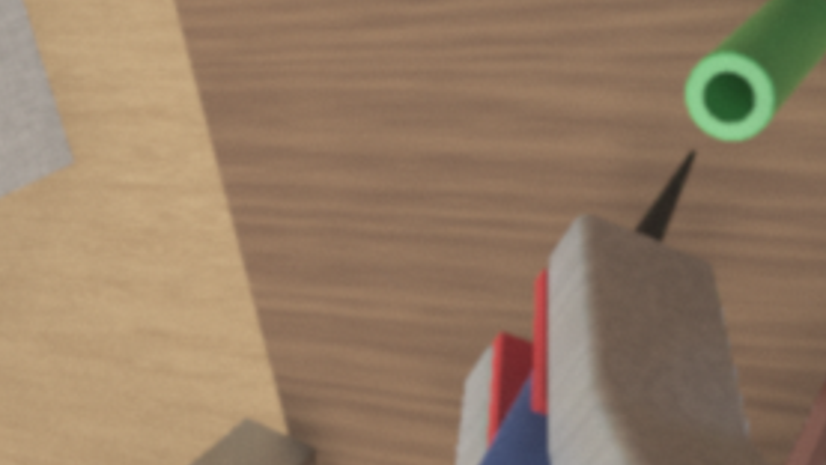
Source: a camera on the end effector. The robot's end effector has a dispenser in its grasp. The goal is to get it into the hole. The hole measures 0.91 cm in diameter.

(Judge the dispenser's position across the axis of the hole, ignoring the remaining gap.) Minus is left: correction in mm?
-1.5 mm
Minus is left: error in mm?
1.5 mm
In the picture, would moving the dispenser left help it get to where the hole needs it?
Yes
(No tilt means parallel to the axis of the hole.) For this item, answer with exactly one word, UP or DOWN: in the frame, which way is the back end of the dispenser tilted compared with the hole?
DOWN
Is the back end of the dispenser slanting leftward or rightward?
It slants rightward.
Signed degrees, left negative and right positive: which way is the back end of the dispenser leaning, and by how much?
+5°
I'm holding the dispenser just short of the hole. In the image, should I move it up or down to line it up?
up
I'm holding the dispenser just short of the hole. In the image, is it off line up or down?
down
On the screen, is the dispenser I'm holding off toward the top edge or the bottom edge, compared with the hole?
bottom
